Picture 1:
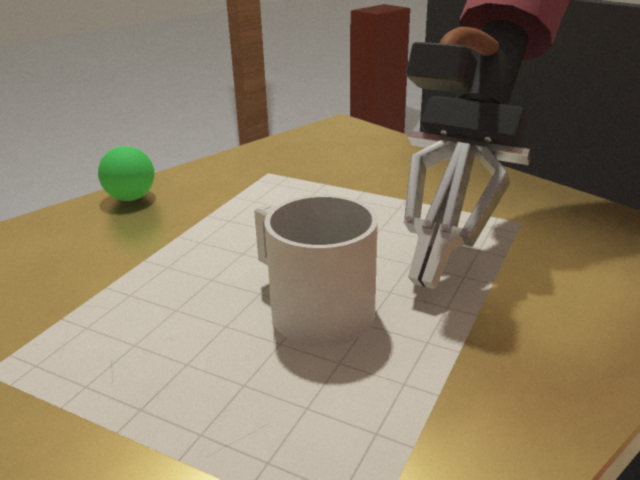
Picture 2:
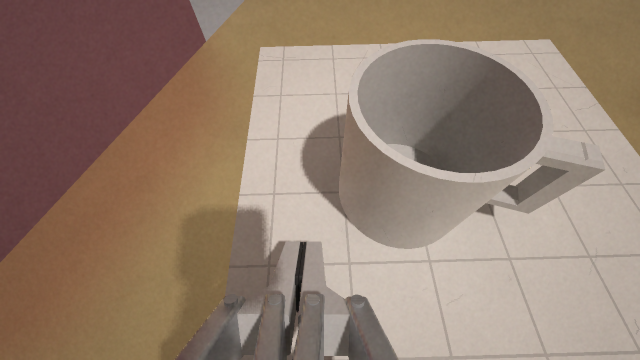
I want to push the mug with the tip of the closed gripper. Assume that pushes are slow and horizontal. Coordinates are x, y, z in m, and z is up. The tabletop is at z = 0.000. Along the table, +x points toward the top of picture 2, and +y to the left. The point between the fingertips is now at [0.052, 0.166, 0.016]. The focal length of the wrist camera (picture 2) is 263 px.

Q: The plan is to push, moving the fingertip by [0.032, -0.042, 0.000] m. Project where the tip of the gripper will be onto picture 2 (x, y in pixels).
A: [379, 200]

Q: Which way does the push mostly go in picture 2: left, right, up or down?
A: right

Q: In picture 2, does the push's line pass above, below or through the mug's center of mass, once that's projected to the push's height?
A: Through it

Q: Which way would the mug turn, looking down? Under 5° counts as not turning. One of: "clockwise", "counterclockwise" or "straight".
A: straight
